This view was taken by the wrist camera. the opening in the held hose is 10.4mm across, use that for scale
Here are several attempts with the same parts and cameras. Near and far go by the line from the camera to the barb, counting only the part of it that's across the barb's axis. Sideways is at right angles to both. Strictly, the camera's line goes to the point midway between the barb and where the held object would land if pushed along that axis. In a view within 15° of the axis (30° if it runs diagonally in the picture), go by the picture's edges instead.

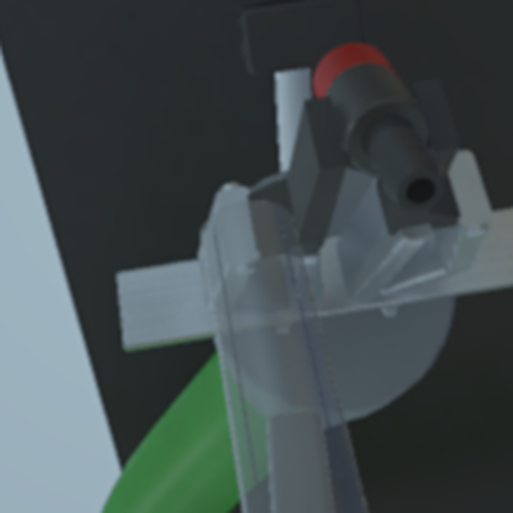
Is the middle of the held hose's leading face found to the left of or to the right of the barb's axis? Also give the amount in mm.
left, 27 mm
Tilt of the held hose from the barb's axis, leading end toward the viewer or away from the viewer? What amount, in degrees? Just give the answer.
toward, 20°
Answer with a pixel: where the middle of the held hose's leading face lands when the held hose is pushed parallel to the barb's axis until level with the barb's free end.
[243, 209]

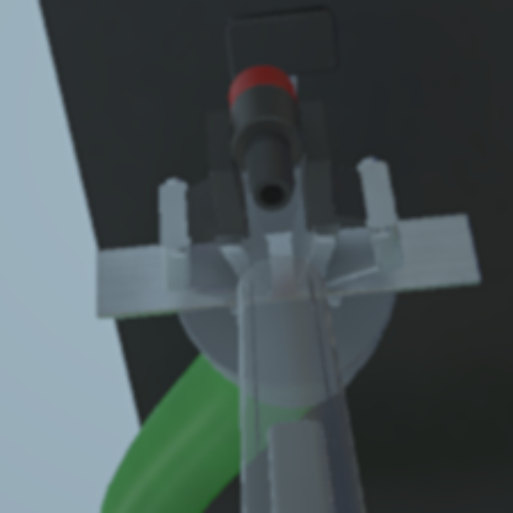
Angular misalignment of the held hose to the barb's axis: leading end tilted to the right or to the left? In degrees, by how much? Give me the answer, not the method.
0°
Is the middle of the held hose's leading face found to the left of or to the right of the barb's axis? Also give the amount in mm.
0 mm
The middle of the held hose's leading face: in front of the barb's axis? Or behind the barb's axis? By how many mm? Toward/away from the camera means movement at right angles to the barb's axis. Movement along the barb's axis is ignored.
0 mm
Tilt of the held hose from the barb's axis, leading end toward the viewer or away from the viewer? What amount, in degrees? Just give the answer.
0°
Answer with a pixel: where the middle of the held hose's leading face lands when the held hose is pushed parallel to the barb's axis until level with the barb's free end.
[272, 195]

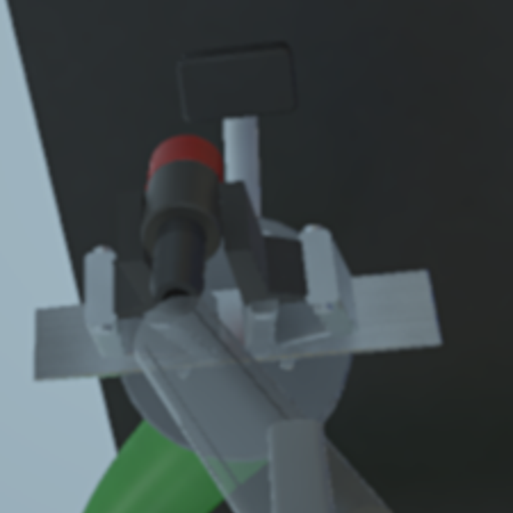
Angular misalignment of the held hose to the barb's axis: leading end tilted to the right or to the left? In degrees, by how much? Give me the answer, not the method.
left, 26°
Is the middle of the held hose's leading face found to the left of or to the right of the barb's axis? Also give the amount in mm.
0 mm
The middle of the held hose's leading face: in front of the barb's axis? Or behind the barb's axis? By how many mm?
in front, 1 mm
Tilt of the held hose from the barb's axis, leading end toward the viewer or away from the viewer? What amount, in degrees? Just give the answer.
away, 11°
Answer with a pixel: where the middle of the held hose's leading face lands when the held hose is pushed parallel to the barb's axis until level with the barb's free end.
[178, 292]
